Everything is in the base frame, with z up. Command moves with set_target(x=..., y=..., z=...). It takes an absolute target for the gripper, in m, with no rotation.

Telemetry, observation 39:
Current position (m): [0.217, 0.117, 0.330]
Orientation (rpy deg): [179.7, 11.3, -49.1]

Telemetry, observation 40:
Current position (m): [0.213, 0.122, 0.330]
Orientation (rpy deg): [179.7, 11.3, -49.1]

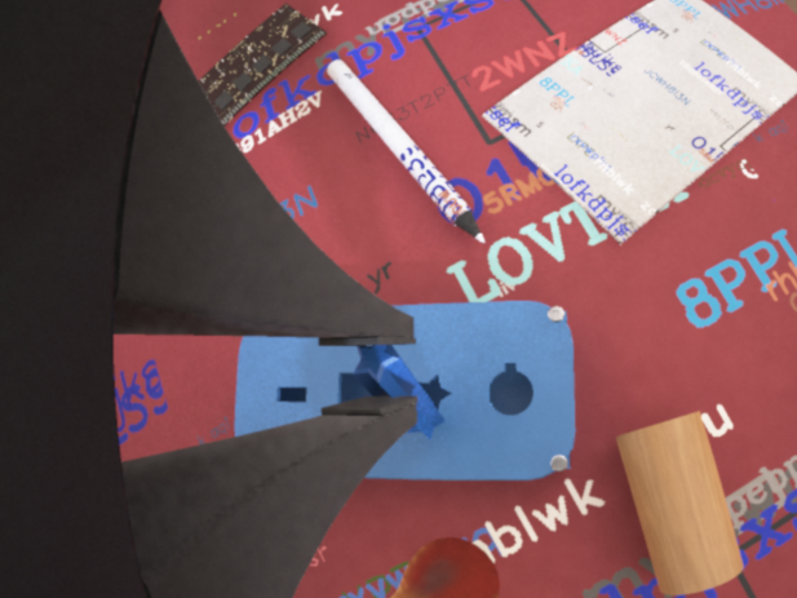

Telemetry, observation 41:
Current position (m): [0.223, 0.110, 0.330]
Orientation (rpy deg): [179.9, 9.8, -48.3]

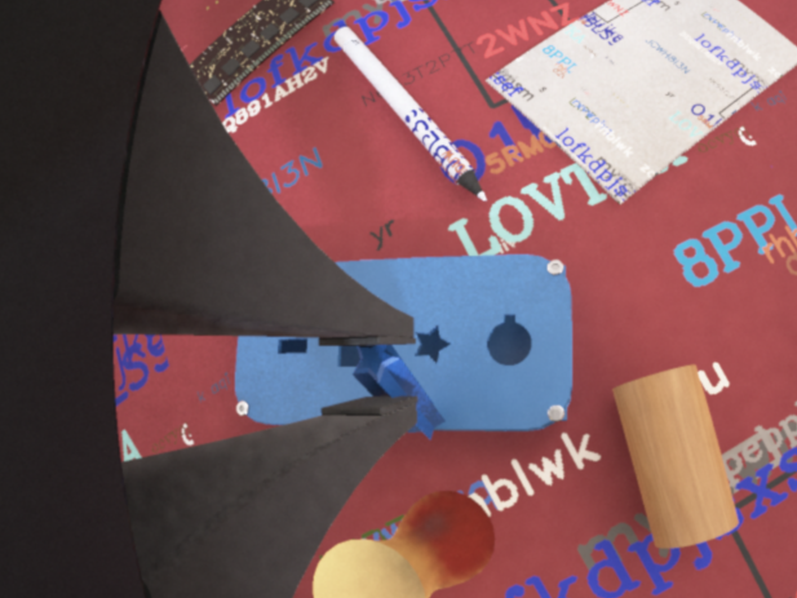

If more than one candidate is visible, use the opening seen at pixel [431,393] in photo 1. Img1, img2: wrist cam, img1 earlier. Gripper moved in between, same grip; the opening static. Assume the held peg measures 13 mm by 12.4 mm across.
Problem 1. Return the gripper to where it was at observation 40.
set_target(x=0.213, y=0.122, z=0.330)
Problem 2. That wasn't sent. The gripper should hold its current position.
set_target(x=0.223, y=0.110, z=0.330)
